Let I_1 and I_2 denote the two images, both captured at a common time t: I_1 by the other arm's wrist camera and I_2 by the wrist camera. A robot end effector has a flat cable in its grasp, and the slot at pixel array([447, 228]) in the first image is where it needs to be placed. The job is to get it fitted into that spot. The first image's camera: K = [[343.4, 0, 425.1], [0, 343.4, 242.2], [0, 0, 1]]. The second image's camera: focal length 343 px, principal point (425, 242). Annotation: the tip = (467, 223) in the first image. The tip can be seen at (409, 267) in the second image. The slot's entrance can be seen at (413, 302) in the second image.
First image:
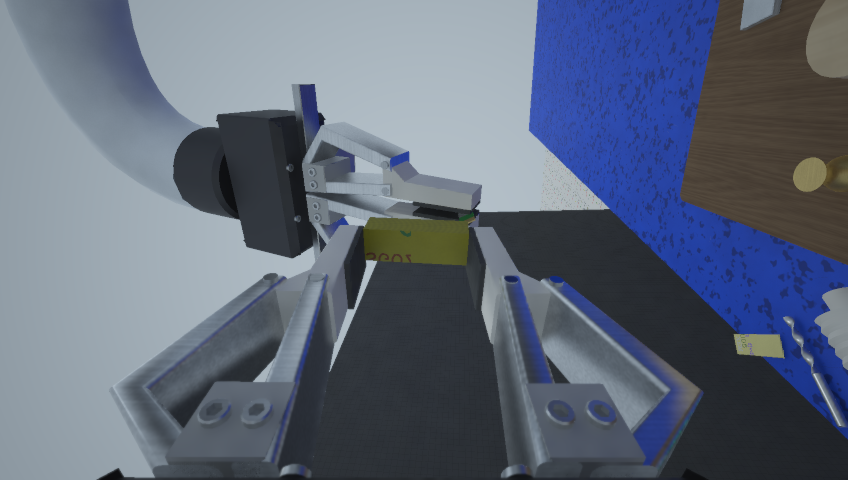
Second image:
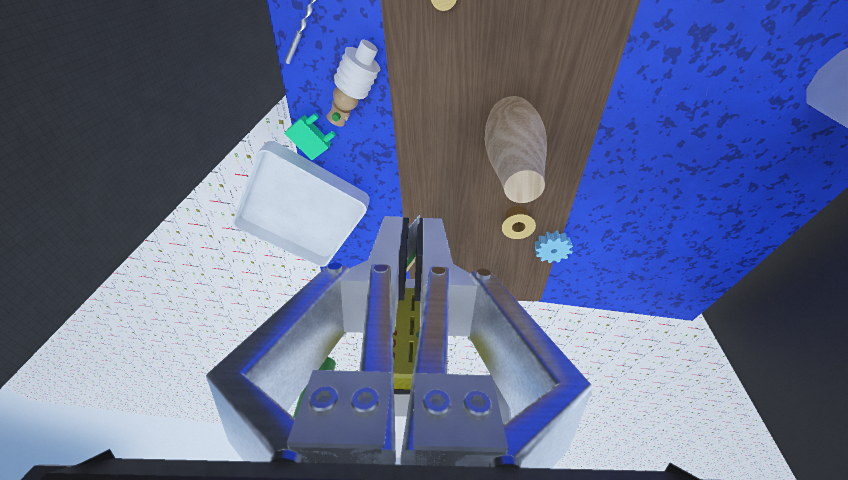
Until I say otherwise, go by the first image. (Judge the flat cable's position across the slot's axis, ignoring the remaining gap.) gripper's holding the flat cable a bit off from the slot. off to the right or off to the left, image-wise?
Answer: to the right
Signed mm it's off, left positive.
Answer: -10.7 mm
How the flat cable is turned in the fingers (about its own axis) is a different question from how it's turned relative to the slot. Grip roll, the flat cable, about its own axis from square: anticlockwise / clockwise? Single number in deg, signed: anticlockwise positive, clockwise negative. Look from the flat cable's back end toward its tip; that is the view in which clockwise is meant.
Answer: -28
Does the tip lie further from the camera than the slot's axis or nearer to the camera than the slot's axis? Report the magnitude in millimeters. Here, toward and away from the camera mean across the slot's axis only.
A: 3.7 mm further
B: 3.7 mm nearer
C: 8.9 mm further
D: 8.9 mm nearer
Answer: A
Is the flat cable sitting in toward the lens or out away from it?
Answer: out
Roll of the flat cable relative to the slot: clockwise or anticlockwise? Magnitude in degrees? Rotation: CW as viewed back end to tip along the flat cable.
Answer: Clockwise, 28°
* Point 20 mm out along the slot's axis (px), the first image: (447, 214)
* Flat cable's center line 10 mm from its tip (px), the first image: (465, 215)
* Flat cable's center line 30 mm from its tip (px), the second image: (414, 226)
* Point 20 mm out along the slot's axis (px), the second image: (414, 277)
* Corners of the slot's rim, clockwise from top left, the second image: (411, 294), (415, 294), (414, 310), (411, 310)
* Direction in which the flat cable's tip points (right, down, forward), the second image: [-0.10, 0.65, 0.76]
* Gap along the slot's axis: 14.5 mm
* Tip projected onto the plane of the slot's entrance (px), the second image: (409, 284)
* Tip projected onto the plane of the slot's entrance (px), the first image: (468, 234)
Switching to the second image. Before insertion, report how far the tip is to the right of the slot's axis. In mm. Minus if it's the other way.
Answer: -2.6
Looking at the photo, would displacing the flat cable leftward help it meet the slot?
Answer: No
